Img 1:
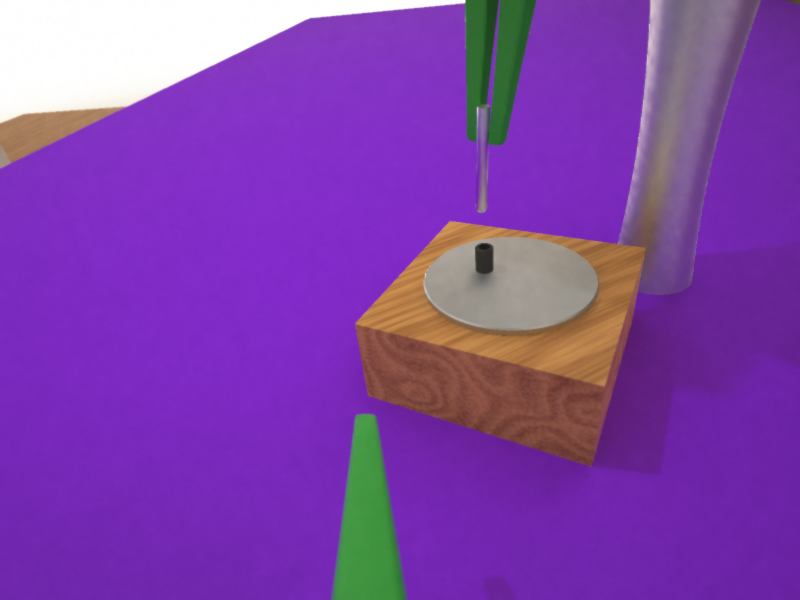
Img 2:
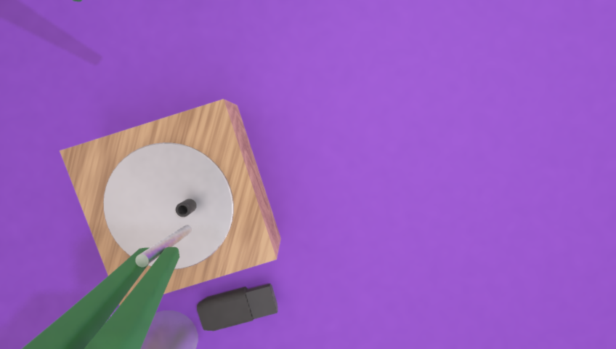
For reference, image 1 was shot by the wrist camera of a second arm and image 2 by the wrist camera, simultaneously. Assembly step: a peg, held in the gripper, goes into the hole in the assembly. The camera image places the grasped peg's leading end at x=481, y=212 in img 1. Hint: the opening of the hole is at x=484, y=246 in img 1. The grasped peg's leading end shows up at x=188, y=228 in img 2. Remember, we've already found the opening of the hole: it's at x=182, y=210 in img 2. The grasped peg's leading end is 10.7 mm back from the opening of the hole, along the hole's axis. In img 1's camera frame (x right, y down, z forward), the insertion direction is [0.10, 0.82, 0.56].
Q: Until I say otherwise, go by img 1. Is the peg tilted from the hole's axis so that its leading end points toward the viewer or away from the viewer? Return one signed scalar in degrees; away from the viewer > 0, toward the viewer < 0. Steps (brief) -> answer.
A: Leading end at x=481, y=212
30 mm back along its center line: x=482, y=137
If it were straight, that would be at x=480, y=136
The difference has a component of 1.1 px toward the viewer
At about 0.89 px/mm, that's 1.1 / 0.89 = 1.2 mm
Its back end leans asin(1.2 / 30) = 2° that way, so its leading end points away from the viewer
Answer: +2
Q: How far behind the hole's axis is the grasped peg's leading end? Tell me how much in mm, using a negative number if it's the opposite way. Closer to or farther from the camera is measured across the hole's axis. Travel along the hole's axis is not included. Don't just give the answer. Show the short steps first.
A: Img 1: leading end at x=481, y=212, hole at x=484, y=246
Img 2: leading end at x=188, y=228, hole at x=182, y=210
Let g be the gap along the axis, d the offset away from img 1's camera, and s the offset to the right in img 1
s ≈ -0.9 mm
In img 1 it looks 13.6 mm out along the axis: 0.87 g + 0.49 d = 13.6
In img 2 it looks 8.5 mm across the axis (down is positive): 0.99 d + 0.1 s = 8.5
Solving: g = 10.7 mm, d = 8.7 mm
Answer: +8.7
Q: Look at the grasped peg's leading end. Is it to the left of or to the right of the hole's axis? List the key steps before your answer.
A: Leading end at x=481, y=212, hole at x=484, y=246
Gap along the axis ≈ 10.7 mm
Pushed straight in, it lands at x=481, y=236
Its miss has a component of 2.4 px to the left
Scale that way ≈ 2.55 px/mm
Offset = 2.4 / 2.55 = 0.9 mm
Answer: Left
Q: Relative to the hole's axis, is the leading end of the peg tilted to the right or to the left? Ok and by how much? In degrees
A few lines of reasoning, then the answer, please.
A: Leading end at x=481, y=212
30 mm back along its center line: x=482, y=137
If it were straight, that would be at x=480, y=136
The difference has a component of 2.5 px to the right
At about 2.82 px/mm, that's 2.5 / 2.82 = 0.9 mm
Its back end leans asin(0.9 / 30) = 2° that way, so its leading end points to the left
Answer: Left, 2°
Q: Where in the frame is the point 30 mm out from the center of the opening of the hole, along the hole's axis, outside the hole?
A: x=483, y=173
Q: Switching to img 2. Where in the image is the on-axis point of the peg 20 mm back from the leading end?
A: x=169, y=241
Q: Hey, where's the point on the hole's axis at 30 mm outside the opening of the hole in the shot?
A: x=156, y=226
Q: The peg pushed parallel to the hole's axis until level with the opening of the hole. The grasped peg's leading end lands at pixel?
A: x=195, y=222
